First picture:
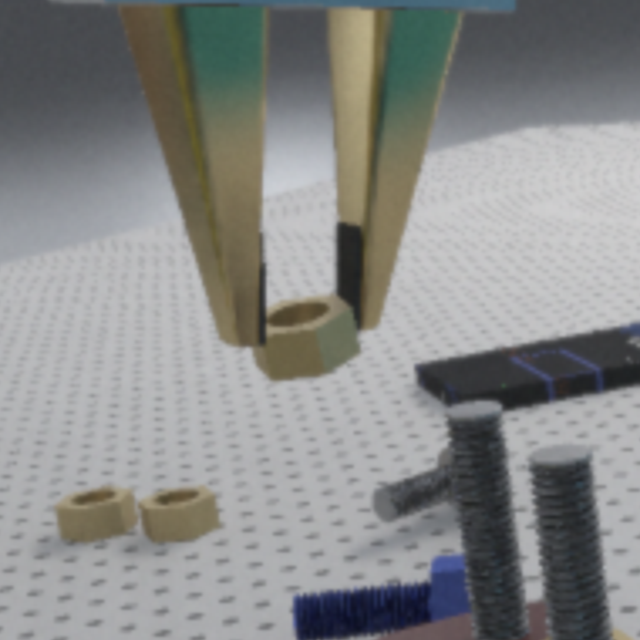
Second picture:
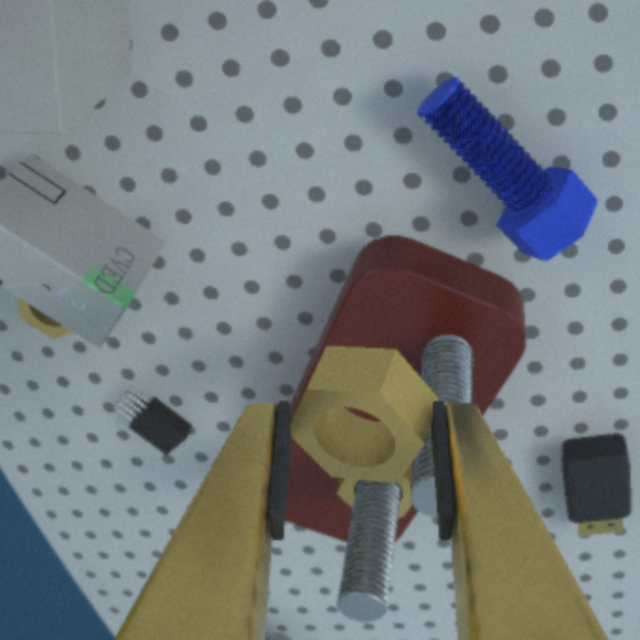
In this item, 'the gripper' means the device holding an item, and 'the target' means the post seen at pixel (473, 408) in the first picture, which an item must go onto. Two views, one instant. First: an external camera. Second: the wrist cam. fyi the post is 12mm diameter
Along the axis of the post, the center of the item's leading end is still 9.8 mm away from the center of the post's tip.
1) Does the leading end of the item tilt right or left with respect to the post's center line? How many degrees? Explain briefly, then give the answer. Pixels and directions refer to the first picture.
Leading end at (308, 360)
10 mm back along its center line: (297, 315)
If it were straight, that would be at (301, 312)
The difference has a component of 3.7 px left
At about 5.04 px/mm, that's 3.7 / 5.04 = 0.7 mm
Its tail end leans asin(0.7 / 10) = 4° that way, so its leading end points right
Final answer: Right, 4°
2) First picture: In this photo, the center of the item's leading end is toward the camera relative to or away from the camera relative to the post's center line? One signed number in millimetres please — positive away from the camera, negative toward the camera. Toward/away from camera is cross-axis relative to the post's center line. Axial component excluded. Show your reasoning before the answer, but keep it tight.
The first picture: leading end at (308, 360), post at (473, 408)
The second picture: leading end at (371, 392), post at (439, 499)
Let g be the gap along the axis, d the offset away from the first picture's camera, and s the offset to the right in the first picture
s ≈ -30.9 mm
In the first picture it looks 13.8 mm out along the axis: 0.97 g + 0.24 d + 0.01 s = 13.8
In the second picture it looks -16.2 mm out along the axis: 0.73 g - 0.53 d + 0.43 s = -16.2
Solving: g = 9.8 mm, d = 19.0 mm
Final answer: 19.0
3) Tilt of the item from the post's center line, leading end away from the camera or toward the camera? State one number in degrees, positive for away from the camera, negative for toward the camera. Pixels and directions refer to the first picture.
9
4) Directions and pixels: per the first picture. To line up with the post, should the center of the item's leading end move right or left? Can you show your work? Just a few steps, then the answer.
Leading end at (308, 360), post at (473, 408)
Gap along the axis ≈ 9.8 mm
Pushed straight on, it lands at (315, 407)
Its miss has a component of 155.5 px left
Scale that way ≈ 5.03 px/mm
Offset = 155.5 / 5.03 = 30.9 mm
Final answer: Right
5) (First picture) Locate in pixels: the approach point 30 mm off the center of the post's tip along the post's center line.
(453, 257)
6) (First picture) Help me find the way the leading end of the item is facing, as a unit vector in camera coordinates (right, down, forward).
[0.15, 0.90, 0.40]
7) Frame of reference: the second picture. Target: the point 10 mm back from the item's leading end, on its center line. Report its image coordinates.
(354, 437)
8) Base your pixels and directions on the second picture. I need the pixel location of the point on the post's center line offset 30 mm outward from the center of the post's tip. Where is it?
(429, 625)
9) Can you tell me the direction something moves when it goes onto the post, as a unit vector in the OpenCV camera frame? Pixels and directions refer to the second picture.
[0.12, -0.65, 0.75]
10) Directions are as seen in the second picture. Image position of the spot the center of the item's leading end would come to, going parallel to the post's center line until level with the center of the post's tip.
(377, 355)
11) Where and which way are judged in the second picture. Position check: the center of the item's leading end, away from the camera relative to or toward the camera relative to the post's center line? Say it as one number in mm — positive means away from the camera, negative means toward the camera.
-33.5
